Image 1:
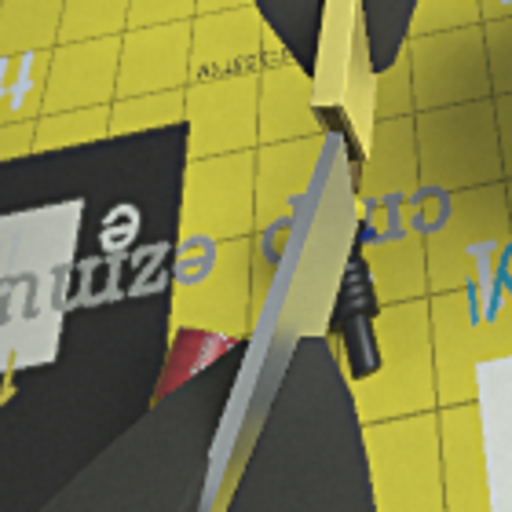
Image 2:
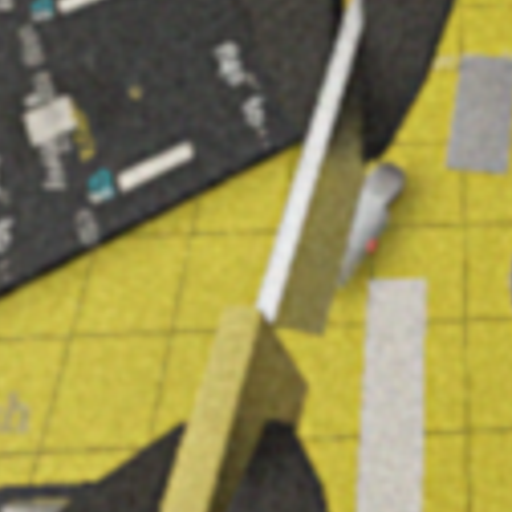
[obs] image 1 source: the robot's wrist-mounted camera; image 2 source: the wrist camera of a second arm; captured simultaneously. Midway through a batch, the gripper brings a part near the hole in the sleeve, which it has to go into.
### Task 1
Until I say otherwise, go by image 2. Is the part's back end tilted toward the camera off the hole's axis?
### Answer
Yes
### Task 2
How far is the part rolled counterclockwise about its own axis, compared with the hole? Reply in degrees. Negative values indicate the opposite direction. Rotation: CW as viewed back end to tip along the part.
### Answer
0
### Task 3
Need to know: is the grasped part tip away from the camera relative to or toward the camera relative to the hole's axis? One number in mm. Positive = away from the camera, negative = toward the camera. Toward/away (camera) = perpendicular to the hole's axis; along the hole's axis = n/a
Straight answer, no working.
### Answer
+7
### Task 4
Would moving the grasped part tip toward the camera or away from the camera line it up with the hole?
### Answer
Toward
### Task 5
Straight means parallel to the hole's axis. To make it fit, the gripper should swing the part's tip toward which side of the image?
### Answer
Right
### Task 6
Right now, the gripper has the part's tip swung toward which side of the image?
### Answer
Left
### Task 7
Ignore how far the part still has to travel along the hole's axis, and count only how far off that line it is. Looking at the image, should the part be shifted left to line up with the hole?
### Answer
Yes
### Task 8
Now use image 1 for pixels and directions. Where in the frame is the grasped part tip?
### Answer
[344, 179]
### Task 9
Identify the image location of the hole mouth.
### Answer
[341, 136]
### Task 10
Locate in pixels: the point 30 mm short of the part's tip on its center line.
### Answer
[281, 366]
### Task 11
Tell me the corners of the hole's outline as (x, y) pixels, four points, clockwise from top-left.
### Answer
[318, 108], [336, 107], [361, 160], [345, 161]
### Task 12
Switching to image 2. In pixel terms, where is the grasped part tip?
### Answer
[290, 330]
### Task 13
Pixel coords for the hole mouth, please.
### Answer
[270, 348]
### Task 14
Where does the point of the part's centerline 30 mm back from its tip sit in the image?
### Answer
[347, 134]
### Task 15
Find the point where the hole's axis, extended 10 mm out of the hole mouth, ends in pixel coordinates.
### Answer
[288, 278]
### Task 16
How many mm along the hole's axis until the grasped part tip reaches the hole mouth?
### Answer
5 mm
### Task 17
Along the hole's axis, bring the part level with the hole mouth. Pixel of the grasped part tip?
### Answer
[281, 366]
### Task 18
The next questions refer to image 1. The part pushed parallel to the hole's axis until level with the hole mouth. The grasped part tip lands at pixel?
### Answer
[347, 149]
